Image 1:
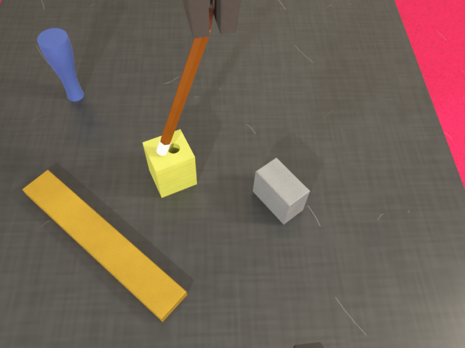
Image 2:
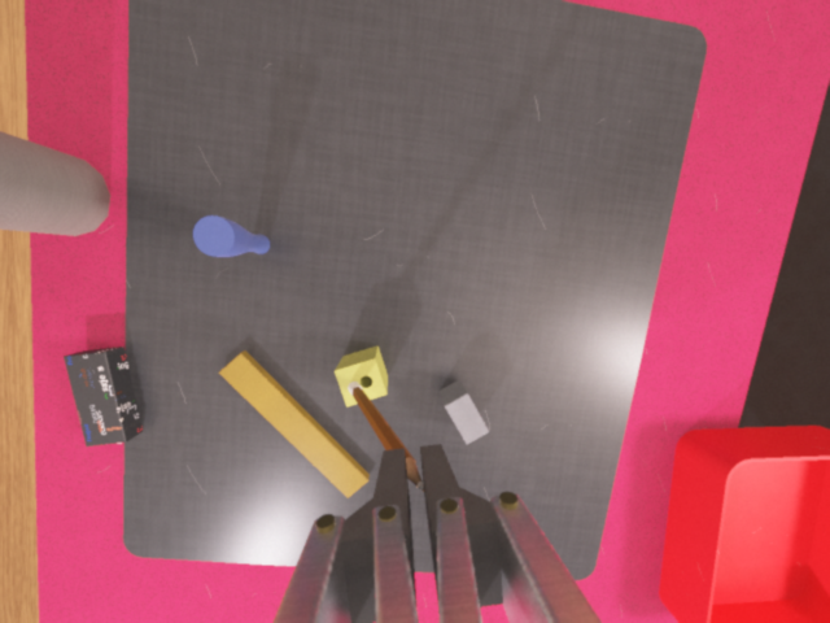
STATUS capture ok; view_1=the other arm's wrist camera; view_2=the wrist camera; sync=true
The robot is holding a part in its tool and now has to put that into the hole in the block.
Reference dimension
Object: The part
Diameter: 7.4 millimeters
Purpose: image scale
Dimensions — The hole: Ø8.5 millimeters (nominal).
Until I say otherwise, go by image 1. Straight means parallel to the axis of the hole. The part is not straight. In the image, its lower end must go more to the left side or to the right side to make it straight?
right

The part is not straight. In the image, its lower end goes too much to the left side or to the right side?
left

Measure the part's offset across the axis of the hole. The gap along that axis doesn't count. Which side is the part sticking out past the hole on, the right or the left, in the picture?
left

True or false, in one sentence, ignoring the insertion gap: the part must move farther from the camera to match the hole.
True, it must move farther from the camera.

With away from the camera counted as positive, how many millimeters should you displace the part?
2.2 mm
